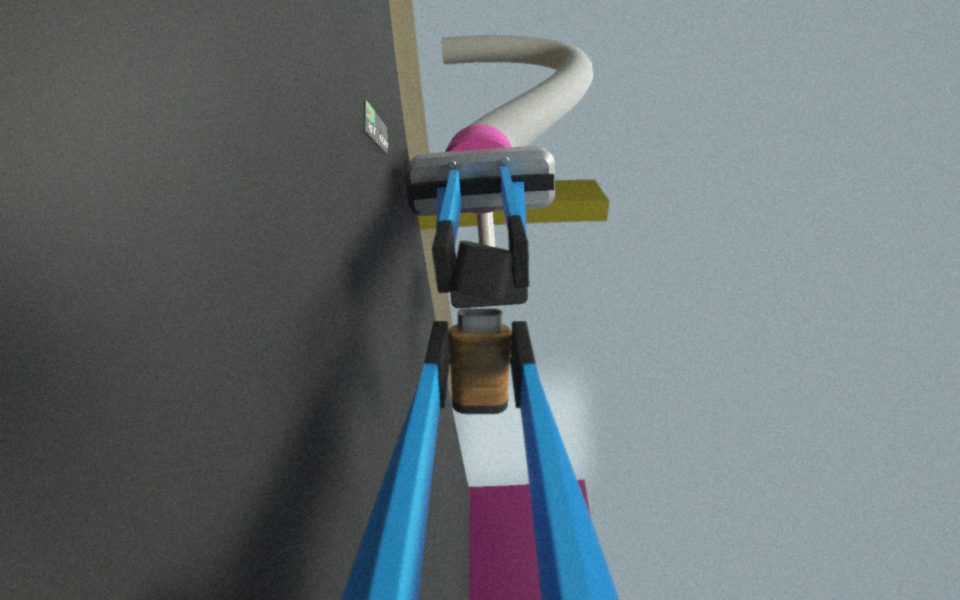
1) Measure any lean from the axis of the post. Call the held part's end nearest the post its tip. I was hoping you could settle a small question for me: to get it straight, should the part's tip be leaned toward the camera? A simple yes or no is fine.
No

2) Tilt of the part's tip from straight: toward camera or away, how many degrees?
Toward, 10°

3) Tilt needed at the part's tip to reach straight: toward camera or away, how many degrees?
Away, 10°

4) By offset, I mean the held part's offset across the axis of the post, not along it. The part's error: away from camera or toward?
Away from the camera.

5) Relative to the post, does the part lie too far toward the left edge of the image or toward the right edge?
It lies too far toward the left edge.

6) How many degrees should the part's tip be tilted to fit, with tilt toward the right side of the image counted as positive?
12°

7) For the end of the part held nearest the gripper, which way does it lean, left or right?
right

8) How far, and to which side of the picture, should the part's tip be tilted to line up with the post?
12° to the right
